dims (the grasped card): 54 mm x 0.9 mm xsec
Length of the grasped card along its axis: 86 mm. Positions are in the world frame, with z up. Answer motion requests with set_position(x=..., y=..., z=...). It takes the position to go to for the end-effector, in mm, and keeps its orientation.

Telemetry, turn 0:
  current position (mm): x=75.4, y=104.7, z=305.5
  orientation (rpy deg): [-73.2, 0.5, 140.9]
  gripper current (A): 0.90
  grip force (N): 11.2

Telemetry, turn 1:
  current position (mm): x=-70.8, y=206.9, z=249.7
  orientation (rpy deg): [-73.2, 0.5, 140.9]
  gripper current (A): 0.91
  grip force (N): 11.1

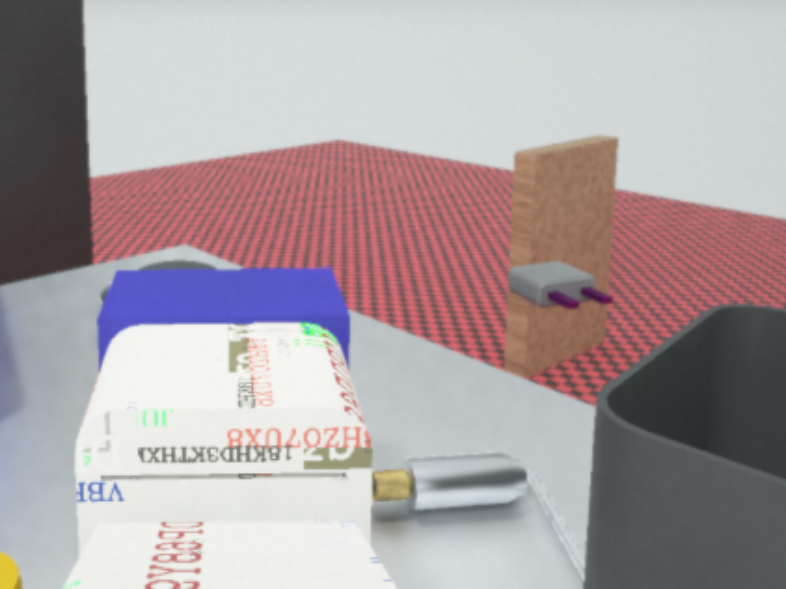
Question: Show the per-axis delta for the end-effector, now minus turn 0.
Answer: x=-146.2, y=102.2, z=-55.8
